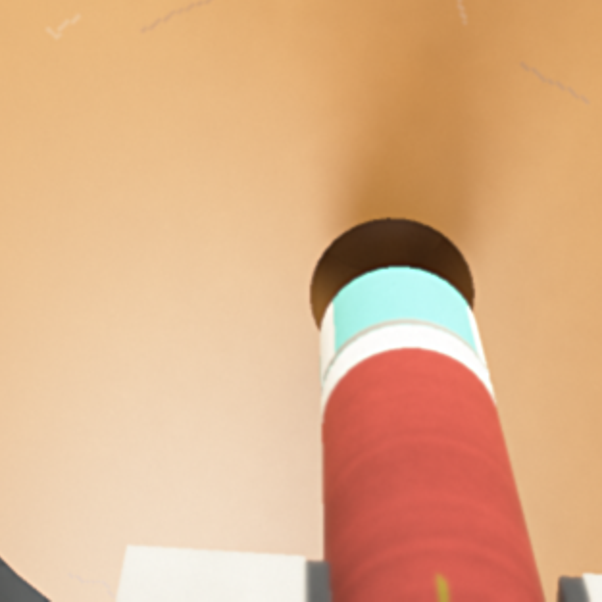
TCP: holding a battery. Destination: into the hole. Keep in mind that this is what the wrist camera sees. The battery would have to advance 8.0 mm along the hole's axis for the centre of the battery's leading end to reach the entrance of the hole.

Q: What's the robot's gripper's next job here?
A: It's lined up and straight, so guide it straight in.
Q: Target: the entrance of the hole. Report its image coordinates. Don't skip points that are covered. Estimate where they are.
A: [391, 295]
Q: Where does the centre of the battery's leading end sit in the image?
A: [398, 339]
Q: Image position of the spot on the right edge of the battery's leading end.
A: [476, 330]
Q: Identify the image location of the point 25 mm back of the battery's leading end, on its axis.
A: [424, 536]
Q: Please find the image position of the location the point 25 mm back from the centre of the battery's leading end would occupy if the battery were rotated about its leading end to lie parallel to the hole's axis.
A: [425, 536]
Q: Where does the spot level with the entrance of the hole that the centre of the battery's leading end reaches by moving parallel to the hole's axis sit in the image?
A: [392, 293]
